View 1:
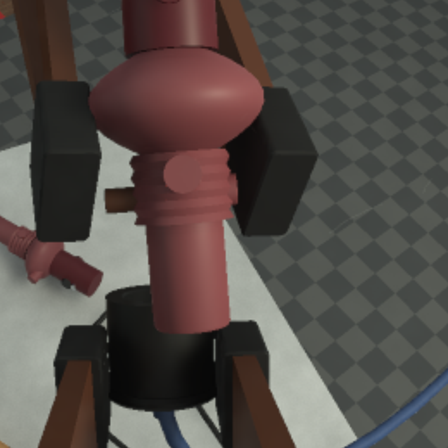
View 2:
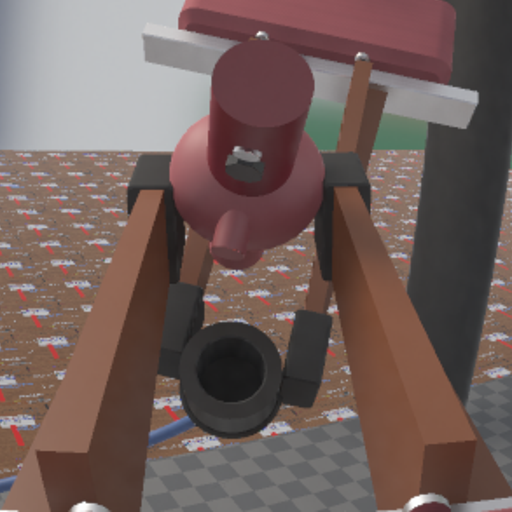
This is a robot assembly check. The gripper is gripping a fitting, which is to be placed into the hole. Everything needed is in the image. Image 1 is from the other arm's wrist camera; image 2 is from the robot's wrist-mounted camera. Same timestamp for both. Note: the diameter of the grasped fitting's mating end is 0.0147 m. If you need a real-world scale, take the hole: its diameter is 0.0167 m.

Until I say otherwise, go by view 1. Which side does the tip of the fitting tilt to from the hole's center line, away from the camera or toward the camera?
Toward
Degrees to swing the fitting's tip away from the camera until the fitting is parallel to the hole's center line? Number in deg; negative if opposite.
2
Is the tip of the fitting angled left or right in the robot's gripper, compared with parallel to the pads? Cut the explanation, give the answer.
Right
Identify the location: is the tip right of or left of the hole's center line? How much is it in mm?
Right, 7 mm
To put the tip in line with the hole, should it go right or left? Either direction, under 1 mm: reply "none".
Left
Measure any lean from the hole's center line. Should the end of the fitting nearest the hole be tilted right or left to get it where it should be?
left
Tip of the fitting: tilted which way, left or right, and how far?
3° to the right
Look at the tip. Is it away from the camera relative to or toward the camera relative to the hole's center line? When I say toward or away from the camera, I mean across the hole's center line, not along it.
Toward
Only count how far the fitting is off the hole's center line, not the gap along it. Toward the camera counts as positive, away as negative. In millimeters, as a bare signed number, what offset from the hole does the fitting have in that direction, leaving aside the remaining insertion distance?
33
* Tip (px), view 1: (192, 325)
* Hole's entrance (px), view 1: (159, 294)
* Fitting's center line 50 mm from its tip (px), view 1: (172, 60)
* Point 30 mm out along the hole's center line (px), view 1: (156, 164)
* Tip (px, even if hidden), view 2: (236, 244)
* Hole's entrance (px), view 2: (230, 369)
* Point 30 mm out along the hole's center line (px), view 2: (230, 336)
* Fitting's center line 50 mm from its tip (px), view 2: (250, 159)
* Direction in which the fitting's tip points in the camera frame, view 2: [-0.15, 0.51, 0.84]
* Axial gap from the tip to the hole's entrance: 1 mm
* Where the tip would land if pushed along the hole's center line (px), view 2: (236, 245)
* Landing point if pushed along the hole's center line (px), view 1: (192, 328)
